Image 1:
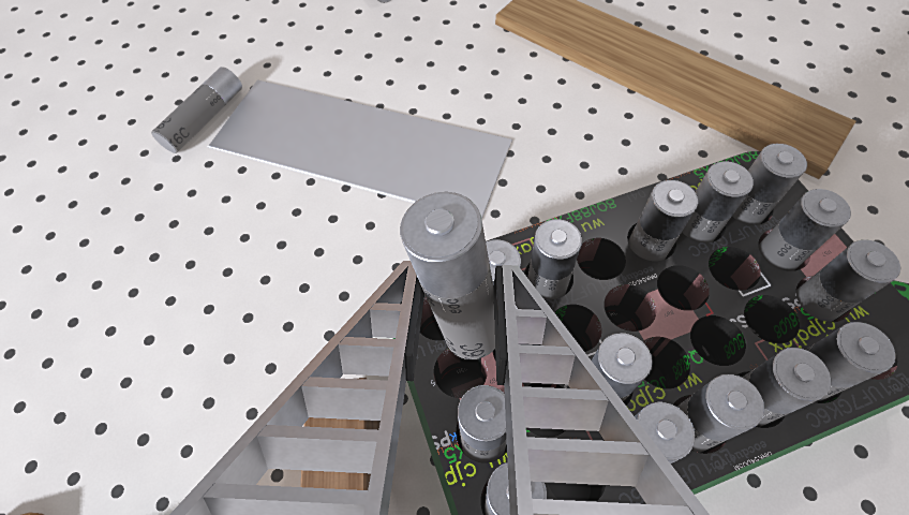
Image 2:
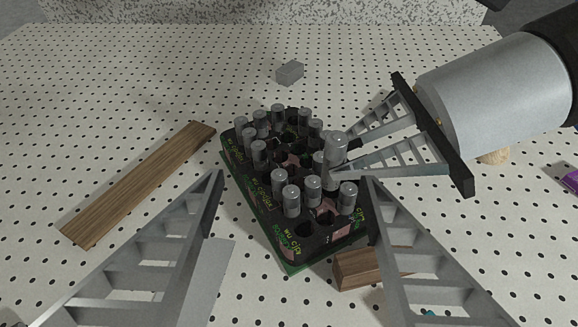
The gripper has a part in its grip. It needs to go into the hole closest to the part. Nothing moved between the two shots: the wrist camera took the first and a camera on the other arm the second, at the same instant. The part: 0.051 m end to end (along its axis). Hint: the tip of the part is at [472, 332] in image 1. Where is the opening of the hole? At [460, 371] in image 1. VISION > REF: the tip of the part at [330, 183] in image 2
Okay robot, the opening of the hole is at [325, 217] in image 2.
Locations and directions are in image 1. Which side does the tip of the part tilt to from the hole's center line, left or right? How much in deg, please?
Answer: 6 degrees right

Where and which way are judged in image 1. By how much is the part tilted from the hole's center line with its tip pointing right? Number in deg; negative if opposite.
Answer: 6

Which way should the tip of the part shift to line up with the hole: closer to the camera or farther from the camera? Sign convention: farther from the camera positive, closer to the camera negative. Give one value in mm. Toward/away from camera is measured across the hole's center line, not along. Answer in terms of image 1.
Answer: 2.6

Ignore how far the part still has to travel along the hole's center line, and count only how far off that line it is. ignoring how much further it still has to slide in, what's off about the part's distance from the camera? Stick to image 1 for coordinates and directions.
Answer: it's too close
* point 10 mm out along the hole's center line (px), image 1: [459, 361]
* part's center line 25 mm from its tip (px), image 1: [459, 288]
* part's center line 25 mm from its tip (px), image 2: [333, 162]
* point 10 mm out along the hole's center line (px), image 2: [326, 210]
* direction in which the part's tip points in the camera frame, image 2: [0.02, 0.59, 0.81]
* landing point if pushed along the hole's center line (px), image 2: [326, 212]
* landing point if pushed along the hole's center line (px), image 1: [474, 378]

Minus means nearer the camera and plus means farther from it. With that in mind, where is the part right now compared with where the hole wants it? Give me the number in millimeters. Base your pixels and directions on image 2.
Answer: +4.8 mm

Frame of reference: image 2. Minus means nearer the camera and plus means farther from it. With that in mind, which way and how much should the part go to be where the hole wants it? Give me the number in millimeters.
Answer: -4.8 mm
